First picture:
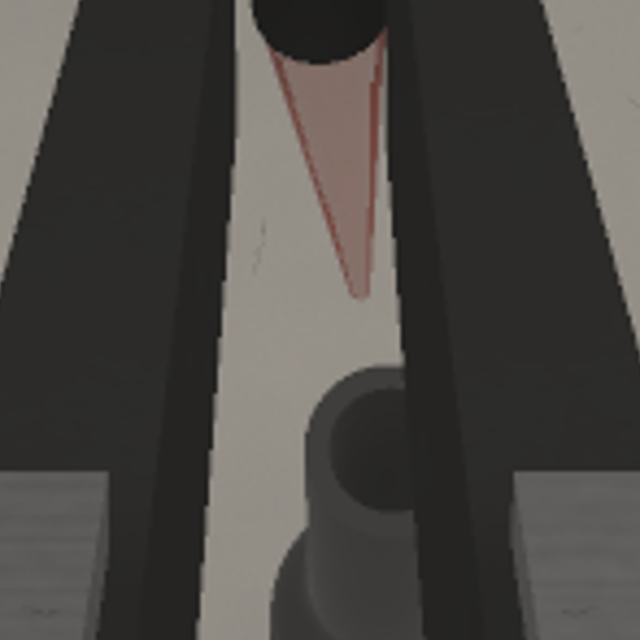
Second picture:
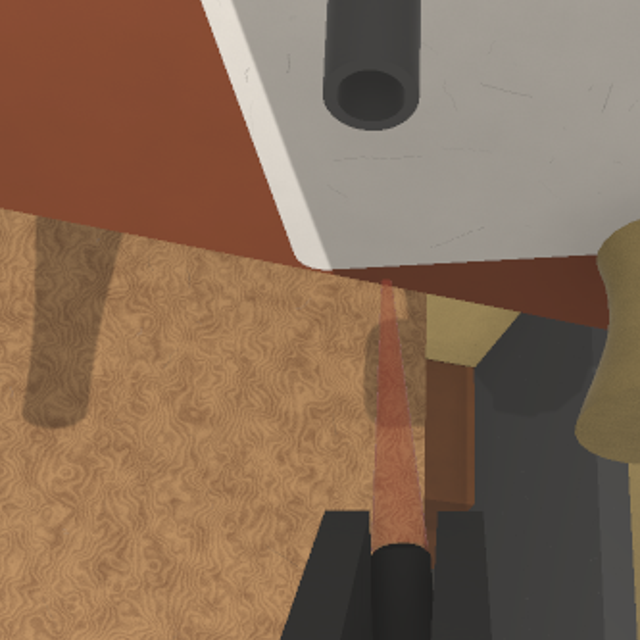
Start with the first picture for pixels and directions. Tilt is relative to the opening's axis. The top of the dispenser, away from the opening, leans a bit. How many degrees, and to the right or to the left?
4° to the left
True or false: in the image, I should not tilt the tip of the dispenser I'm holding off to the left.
False
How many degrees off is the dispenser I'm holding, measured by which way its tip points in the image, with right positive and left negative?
4°
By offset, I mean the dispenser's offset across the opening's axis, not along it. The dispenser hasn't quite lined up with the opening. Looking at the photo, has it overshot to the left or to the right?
It has overshot to the left.
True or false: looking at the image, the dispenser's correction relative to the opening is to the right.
True
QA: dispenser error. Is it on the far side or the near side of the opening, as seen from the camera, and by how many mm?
Far side, 1.7 mm
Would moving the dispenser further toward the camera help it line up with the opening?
Yes
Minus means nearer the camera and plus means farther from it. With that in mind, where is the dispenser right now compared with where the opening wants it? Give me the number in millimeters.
+1.7 mm
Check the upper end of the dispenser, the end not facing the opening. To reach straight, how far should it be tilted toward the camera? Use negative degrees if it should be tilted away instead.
2°
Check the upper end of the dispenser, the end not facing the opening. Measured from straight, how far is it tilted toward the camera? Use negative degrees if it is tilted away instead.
-2°
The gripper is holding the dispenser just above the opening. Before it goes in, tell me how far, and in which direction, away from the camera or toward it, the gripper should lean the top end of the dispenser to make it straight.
2 degrees, toward the camera
